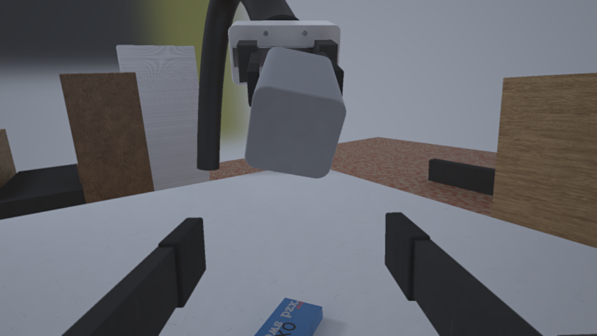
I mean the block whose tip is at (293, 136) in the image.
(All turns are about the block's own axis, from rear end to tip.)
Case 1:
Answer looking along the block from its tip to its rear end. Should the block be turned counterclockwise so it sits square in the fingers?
Yes
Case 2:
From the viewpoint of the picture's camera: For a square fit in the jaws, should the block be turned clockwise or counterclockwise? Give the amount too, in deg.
10.7° counterclockwise
